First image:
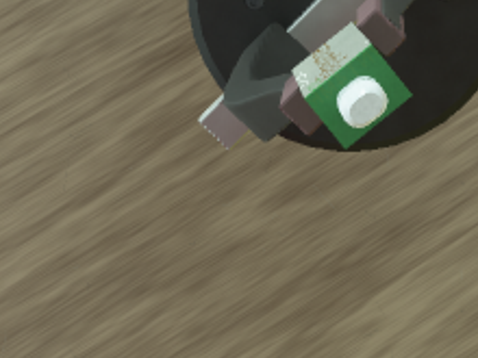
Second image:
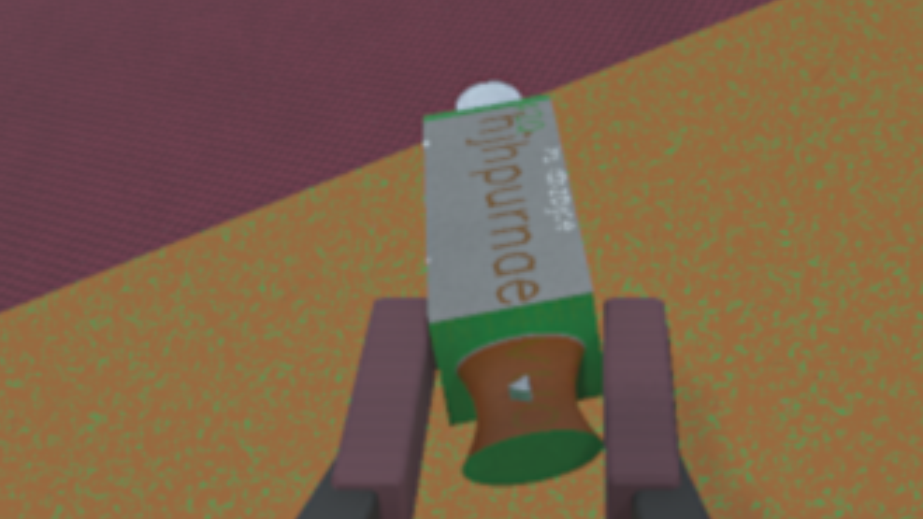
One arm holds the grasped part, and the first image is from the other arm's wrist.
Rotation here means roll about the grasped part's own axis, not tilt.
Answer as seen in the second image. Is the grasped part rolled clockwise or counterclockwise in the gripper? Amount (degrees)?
counterclockwise, 8 degrees
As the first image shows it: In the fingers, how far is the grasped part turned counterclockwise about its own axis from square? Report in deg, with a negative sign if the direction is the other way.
-8
